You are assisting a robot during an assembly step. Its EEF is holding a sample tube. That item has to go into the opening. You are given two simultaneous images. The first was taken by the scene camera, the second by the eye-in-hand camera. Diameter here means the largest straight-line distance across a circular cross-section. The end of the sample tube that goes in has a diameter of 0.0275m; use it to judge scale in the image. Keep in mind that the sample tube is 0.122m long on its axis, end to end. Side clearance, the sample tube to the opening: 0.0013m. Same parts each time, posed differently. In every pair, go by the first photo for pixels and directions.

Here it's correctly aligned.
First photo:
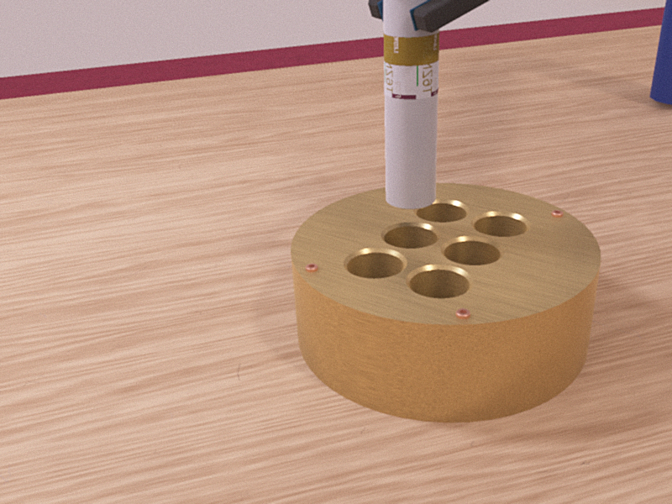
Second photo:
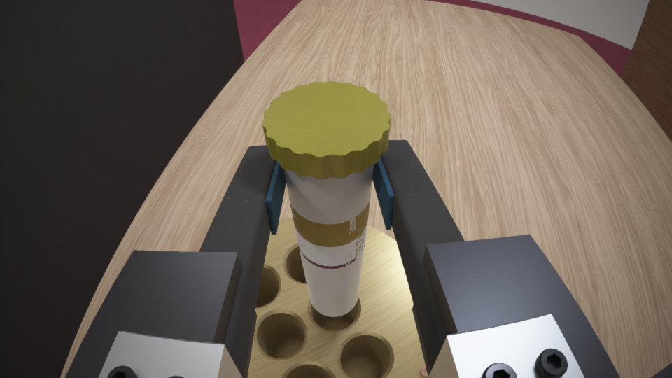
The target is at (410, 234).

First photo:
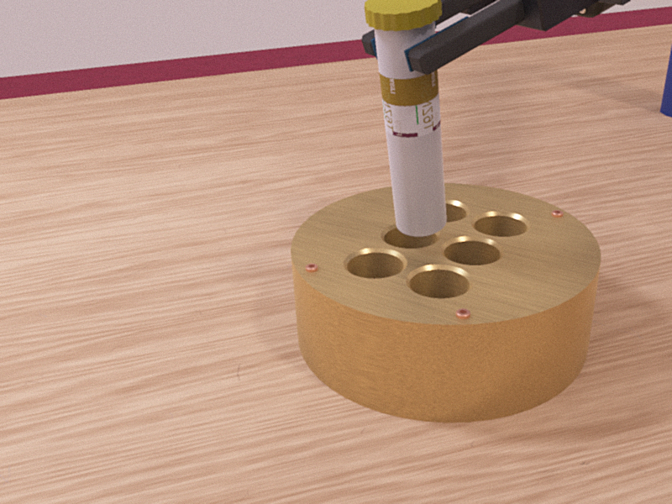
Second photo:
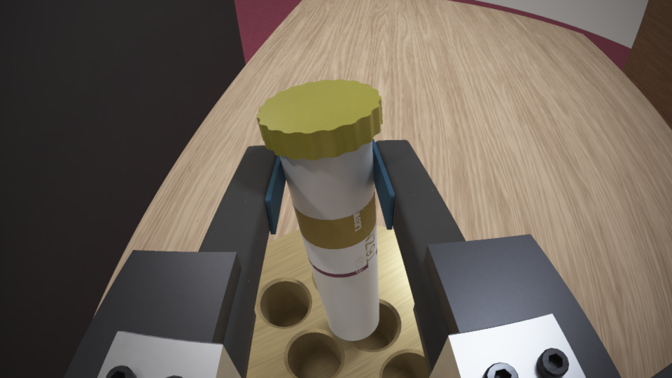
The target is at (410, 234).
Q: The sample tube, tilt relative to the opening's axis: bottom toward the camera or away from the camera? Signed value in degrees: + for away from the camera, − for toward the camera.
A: +10
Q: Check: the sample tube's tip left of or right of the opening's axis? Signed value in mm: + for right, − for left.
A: +5.9
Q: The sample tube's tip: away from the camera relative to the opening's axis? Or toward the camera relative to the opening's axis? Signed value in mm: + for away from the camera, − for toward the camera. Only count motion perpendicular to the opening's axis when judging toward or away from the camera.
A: -9.7
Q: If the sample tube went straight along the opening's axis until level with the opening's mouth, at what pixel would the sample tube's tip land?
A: (421, 242)
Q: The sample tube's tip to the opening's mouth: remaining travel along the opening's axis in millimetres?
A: 12.1 mm

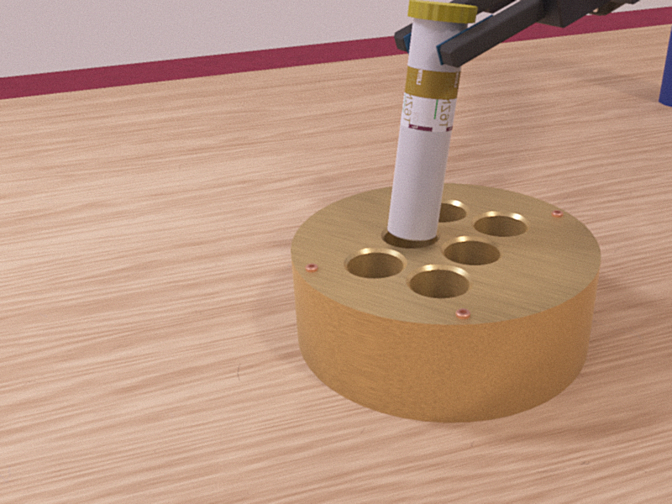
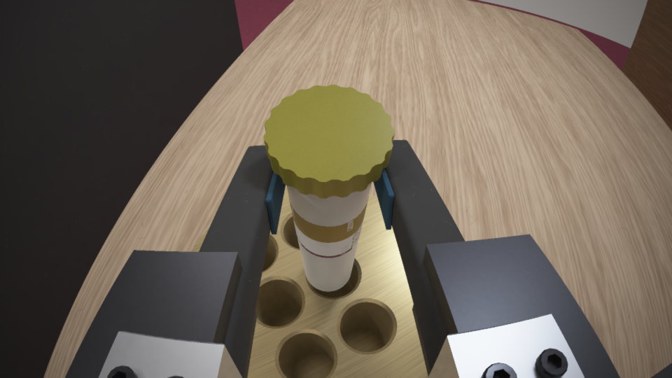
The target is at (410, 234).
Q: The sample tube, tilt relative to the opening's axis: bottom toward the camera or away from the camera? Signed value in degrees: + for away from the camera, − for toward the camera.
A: -7
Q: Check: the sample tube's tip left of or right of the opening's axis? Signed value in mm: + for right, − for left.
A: +0.6
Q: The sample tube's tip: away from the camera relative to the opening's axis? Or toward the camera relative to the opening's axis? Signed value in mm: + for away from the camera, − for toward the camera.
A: -3.4
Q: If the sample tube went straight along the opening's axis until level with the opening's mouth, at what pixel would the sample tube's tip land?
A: (411, 237)
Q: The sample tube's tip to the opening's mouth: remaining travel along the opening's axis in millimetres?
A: 3.0 mm

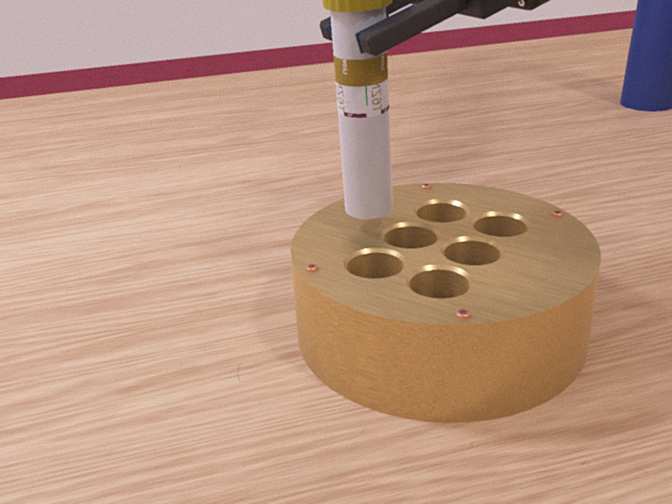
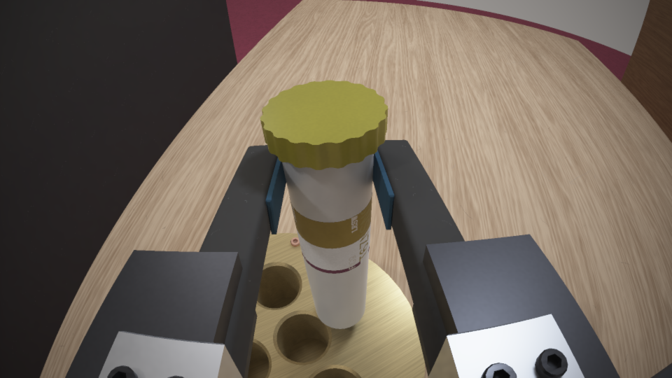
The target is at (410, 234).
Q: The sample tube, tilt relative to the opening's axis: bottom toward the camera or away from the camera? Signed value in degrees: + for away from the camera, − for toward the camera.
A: +3
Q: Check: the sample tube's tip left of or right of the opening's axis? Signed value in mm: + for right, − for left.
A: -23.5
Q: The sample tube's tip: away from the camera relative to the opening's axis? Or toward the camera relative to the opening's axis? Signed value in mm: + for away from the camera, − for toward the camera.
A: +11.6
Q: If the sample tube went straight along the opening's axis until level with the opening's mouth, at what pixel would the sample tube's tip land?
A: (369, 226)
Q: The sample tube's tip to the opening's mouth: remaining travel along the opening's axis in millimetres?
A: 11.1 mm

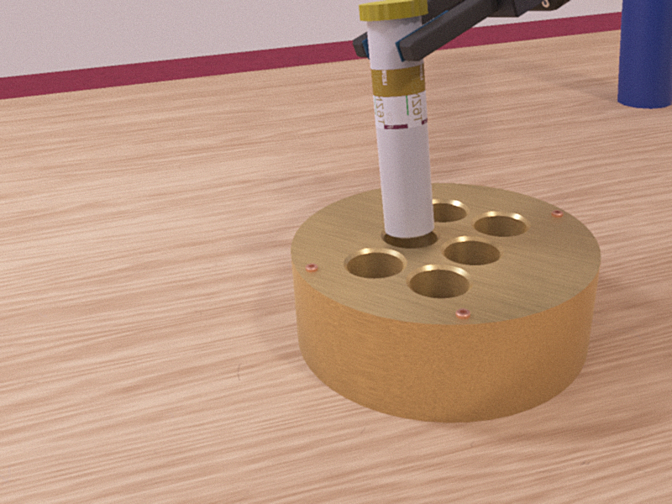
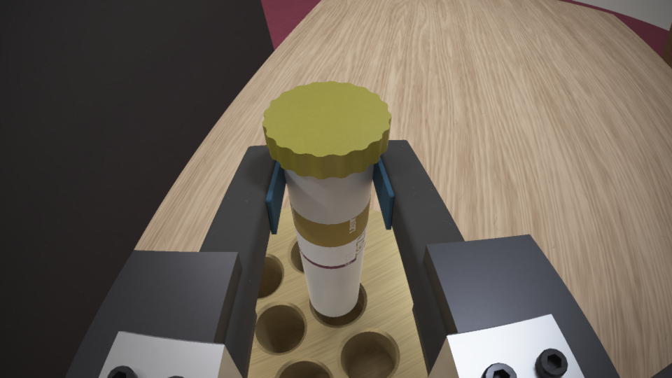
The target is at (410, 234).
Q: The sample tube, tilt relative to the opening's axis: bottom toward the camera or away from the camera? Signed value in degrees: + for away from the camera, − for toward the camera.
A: -6
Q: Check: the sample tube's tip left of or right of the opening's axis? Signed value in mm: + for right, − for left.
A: -0.5
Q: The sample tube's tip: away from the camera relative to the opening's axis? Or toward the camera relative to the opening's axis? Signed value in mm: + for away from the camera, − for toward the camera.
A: -2.6
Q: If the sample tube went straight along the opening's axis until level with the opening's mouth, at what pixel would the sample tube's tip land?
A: (409, 236)
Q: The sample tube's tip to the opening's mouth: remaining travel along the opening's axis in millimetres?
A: 4.3 mm

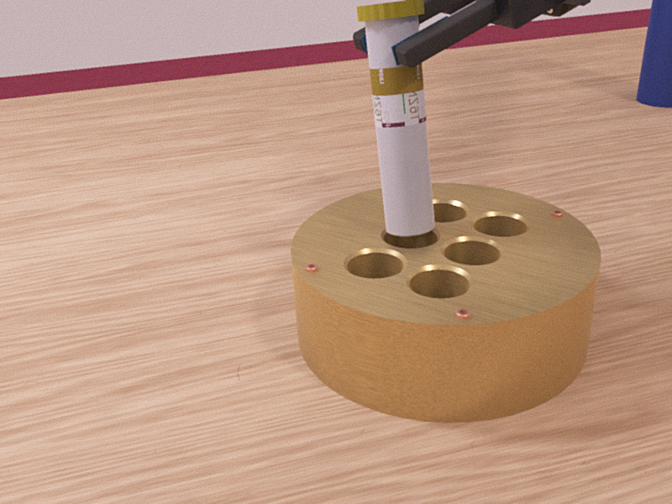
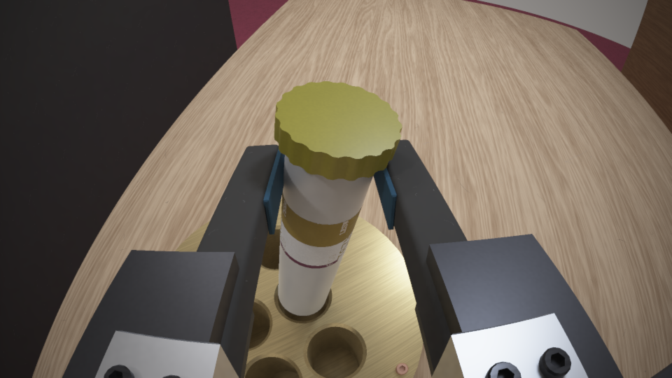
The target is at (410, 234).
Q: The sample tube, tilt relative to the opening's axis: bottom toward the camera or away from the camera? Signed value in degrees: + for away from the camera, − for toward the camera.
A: -9
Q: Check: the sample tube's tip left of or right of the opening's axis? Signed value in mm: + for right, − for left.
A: 0.0
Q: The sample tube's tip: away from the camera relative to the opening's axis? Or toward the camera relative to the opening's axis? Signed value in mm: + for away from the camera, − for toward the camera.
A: 0.0
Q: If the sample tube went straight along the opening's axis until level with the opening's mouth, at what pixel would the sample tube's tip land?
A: (410, 234)
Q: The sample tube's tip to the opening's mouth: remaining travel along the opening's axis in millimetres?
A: 3.4 mm
